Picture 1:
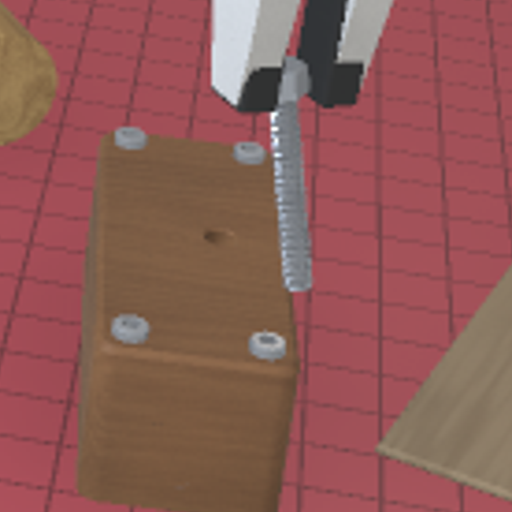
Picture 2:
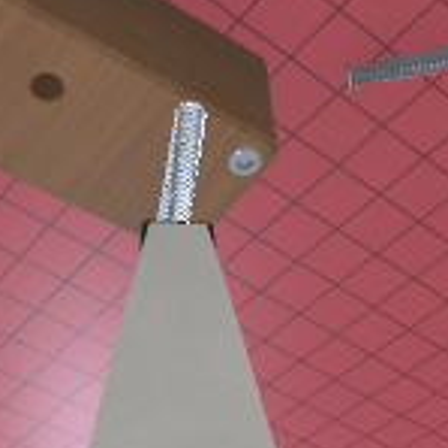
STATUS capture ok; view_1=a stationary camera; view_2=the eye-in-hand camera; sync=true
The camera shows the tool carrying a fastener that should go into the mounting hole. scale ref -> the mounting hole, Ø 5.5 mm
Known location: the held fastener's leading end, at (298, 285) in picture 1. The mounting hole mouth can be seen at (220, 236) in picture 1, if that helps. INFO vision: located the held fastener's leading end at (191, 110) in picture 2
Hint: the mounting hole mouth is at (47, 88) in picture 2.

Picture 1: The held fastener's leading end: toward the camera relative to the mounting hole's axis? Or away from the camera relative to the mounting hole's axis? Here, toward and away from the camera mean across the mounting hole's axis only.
toward

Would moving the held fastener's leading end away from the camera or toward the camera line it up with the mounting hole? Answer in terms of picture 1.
away
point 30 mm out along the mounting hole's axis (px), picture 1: (243, 76)
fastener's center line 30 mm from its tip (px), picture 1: (284, 115)
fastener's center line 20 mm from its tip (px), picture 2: (176, 203)
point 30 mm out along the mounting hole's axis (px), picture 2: (28, 207)
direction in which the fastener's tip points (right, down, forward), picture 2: [0.13, -0.81, 0.57]
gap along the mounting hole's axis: 3.9 mm
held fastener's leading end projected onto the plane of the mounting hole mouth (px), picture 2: (190, 96)
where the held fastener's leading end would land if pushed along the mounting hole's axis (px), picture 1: (295, 306)
